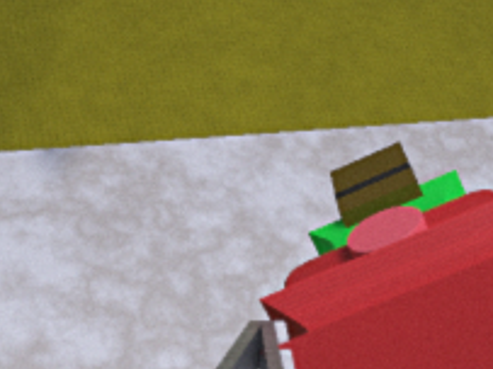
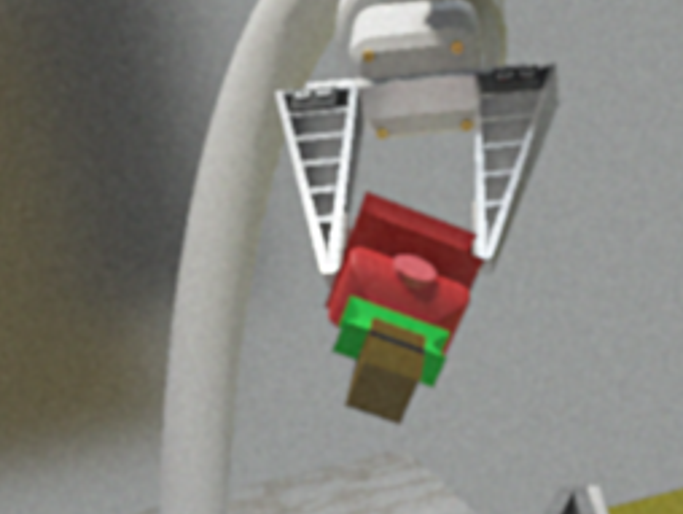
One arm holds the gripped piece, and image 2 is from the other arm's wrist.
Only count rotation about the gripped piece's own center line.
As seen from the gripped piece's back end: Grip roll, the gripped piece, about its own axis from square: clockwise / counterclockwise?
Counterclockwise
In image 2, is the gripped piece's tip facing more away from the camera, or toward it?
Toward
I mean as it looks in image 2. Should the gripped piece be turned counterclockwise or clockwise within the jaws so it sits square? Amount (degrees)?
Counterclockwise, 28 degrees
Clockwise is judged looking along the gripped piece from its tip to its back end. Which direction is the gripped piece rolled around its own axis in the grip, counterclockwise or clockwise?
Clockwise
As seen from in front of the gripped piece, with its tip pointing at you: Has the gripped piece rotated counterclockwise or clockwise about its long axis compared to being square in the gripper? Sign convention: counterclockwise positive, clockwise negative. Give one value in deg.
-28
